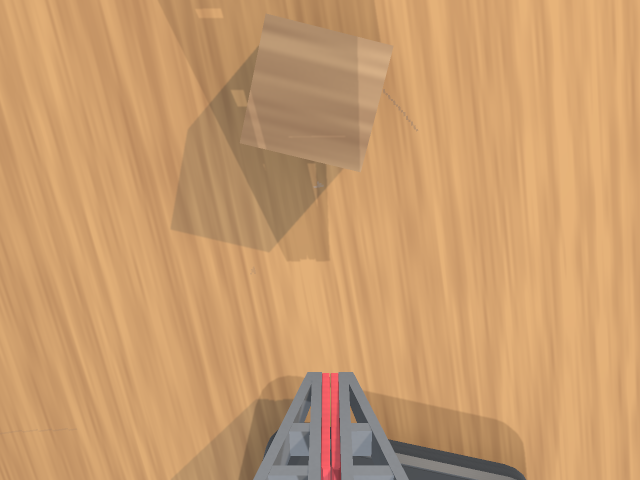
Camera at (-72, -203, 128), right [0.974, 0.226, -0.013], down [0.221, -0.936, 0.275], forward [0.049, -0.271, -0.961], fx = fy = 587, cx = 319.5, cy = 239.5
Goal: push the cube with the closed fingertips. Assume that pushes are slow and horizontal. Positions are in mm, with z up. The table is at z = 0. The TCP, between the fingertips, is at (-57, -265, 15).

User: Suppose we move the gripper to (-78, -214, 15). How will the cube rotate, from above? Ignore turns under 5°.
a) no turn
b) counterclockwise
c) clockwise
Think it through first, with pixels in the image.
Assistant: The push goes from (330, 380) to (285, 122).
In the image, it goes mostly up.
The center of mass is at (316, 93).
The push's line passes left of the center of mass.
Pushing up, left of the center of mass, turns it clockwise.
Answer: c
